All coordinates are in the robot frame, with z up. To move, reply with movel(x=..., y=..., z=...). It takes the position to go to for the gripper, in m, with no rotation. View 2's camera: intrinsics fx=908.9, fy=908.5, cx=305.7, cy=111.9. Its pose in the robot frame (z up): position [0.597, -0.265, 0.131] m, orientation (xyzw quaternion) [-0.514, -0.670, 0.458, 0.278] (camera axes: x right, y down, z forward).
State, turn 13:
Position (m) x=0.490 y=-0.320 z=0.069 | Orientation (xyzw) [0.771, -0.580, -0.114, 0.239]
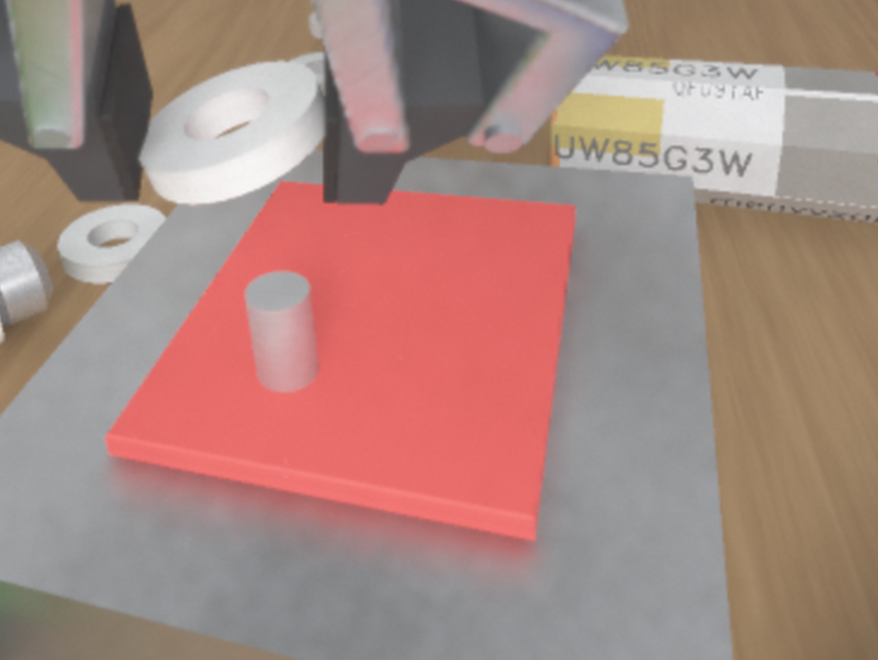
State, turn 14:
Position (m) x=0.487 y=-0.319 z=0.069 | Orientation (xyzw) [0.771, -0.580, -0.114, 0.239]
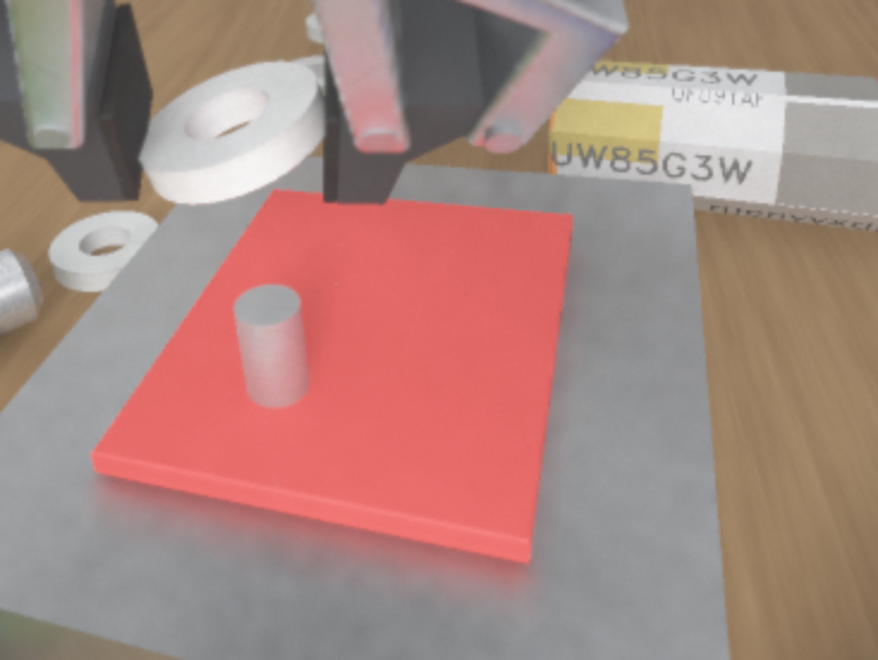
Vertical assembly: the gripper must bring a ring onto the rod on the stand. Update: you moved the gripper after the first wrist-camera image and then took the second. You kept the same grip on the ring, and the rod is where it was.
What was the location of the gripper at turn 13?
x=0.490 y=-0.320 z=0.069
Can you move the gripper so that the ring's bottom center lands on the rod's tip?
movel(x=0.494, y=-0.315, z=0.045)
